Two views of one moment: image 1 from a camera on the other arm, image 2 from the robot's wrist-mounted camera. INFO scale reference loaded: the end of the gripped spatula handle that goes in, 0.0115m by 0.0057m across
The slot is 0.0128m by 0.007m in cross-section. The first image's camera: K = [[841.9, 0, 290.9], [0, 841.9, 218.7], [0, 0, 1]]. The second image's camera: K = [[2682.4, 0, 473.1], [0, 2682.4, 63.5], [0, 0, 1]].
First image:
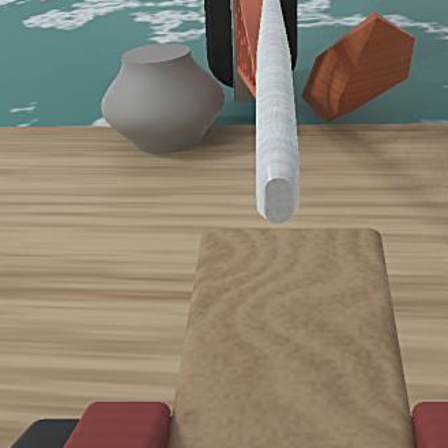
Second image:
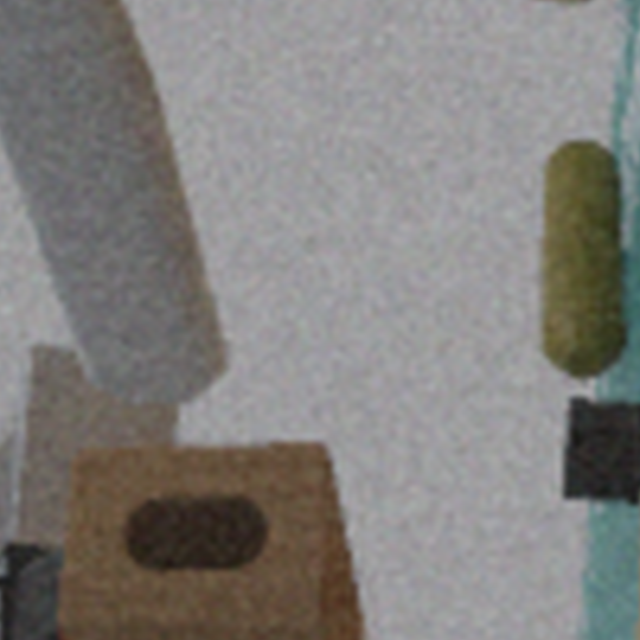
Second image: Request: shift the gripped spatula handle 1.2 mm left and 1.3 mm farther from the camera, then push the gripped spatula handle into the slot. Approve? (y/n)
No. That move goes the wrong way. Tilt the gripped spatula handle's rear end 2.0° closer to the camera, pivoting on its leading end. Move the gripped spatula handle 1.2 mm left and 1.3 mm closer to the camera. Then slide it straight in.
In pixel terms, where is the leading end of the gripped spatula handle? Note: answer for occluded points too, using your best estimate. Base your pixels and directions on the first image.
x=278, y=201
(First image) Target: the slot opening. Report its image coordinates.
x=291, y=320
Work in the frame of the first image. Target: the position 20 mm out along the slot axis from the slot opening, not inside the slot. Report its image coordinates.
x=291, y=217
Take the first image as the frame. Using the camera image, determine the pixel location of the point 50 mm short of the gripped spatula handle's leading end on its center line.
x=272, y=54
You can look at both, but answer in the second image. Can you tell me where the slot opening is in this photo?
x=195, y=532
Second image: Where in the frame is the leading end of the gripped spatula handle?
x=163, y=384
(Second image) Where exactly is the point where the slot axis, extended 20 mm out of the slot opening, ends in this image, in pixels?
x=163, y=432
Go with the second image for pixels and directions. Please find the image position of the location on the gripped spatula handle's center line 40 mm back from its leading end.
x=73, y=99
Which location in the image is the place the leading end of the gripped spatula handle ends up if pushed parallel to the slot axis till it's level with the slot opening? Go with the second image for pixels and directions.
x=204, y=515
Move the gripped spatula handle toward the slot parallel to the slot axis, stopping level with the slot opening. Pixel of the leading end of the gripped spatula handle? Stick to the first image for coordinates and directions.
x=275, y=326
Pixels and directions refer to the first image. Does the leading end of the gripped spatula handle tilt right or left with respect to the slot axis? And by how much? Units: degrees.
right, 1.9°
